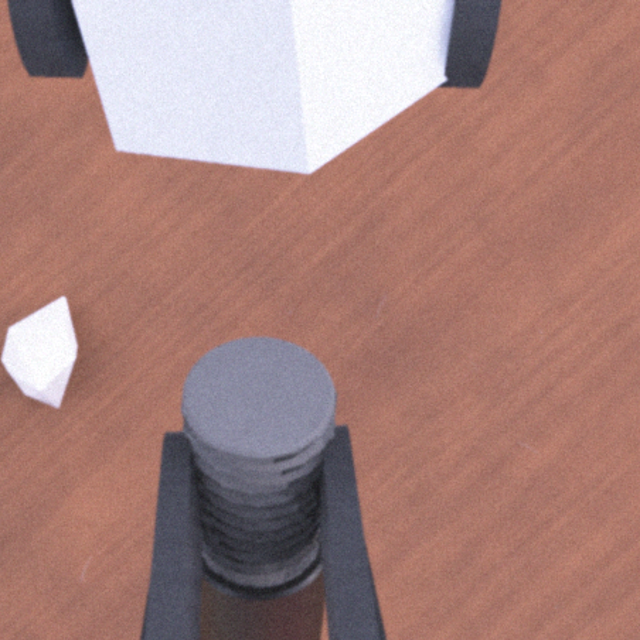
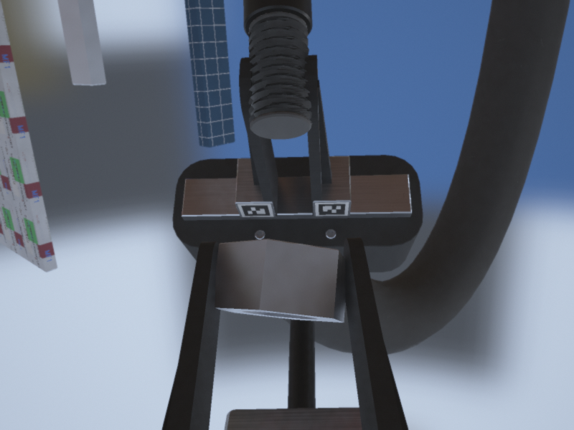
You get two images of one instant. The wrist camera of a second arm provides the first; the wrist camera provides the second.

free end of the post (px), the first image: (258, 391)
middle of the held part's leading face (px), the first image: (267, 59)
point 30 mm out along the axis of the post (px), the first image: (257, 208)
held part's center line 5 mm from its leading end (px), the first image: (261, 11)
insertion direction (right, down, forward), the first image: [0.00, 0.59, 0.81]
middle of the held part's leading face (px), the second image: (285, 252)
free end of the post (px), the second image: (280, 128)
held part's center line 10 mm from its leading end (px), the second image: (282, 289)
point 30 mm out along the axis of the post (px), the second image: (283, 222)
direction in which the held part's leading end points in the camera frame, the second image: [0.10, -0.97, 0.24]
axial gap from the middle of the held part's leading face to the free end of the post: 40.7 mm
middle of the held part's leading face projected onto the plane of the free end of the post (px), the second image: (282, 115)
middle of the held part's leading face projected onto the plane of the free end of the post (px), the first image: (266, 334)

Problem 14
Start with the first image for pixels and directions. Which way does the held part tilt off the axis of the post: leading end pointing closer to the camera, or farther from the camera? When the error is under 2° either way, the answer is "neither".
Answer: neither

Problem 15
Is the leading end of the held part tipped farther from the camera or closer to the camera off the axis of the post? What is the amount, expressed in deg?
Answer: 1° closer

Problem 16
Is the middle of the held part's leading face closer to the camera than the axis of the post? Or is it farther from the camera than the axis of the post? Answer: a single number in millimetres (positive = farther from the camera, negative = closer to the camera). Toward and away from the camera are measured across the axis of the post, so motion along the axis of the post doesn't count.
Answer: 9.5

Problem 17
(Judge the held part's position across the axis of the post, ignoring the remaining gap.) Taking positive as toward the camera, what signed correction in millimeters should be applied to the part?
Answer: +9.5 mm

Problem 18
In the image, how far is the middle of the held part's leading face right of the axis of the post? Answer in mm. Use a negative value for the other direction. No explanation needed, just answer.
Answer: 1.0

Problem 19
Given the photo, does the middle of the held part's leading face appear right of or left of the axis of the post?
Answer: right

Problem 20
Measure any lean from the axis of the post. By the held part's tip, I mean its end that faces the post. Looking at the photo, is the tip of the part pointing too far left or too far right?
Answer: It's pointing too far right.

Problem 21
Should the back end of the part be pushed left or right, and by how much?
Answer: Right, 7°
